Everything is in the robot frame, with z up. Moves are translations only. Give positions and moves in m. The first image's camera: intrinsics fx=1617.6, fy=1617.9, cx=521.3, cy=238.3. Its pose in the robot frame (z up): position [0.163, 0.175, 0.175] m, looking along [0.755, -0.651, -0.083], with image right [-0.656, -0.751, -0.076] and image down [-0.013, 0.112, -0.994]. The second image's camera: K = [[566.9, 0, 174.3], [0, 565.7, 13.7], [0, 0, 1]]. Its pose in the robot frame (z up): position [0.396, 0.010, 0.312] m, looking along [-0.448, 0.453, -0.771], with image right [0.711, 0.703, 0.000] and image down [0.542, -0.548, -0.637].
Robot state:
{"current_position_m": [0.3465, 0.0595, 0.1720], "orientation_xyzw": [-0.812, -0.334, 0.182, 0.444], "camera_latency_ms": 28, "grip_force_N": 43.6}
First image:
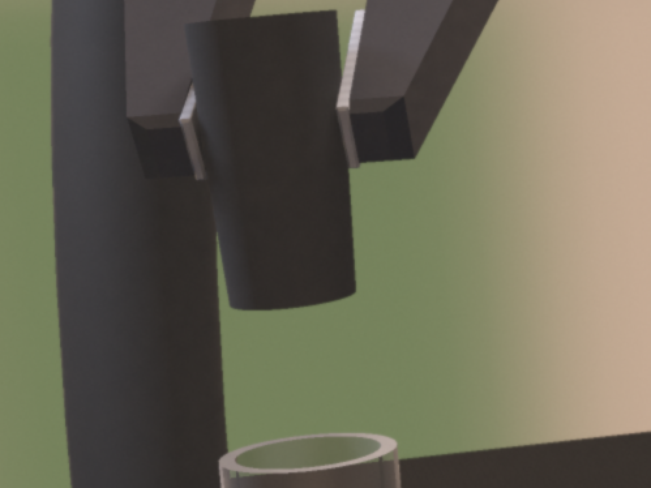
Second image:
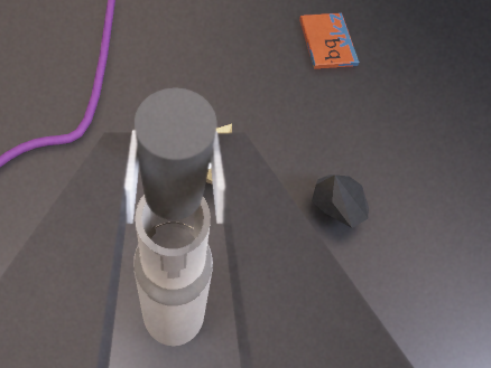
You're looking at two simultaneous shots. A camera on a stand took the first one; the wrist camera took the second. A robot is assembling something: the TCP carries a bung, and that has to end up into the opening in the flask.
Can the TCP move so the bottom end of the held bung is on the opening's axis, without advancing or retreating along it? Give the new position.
[0.3462, 0.0594, 0.1720]
